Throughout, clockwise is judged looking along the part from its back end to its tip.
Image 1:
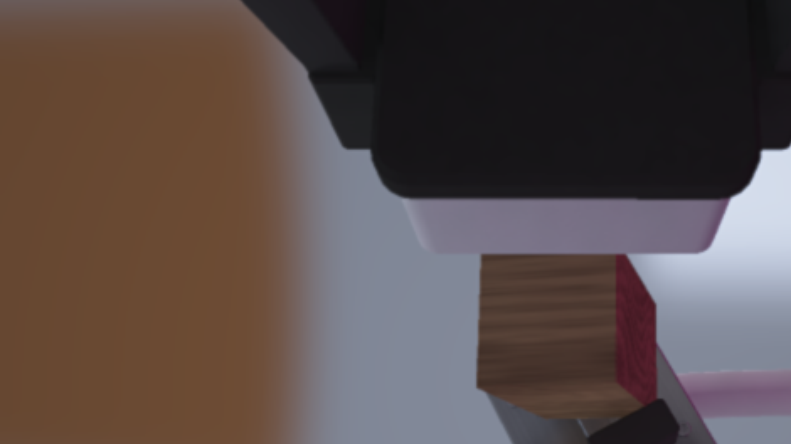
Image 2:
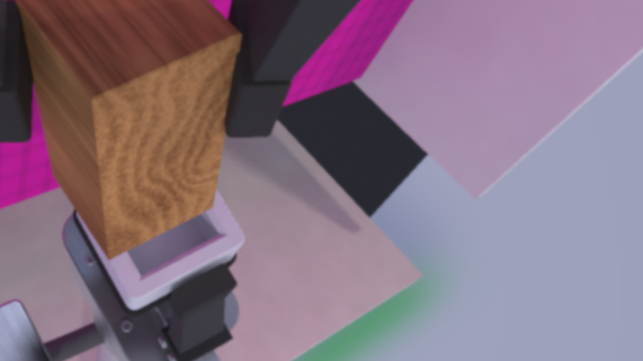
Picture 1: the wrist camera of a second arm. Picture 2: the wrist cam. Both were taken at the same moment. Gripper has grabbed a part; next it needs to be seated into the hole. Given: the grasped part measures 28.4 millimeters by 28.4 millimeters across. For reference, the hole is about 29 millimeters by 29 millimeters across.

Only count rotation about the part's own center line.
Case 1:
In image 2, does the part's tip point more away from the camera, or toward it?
away
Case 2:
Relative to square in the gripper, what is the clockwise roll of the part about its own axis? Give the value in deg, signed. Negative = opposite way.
-29
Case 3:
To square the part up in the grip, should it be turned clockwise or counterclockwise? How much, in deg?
clockwise, 29°
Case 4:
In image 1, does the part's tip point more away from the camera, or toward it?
toward
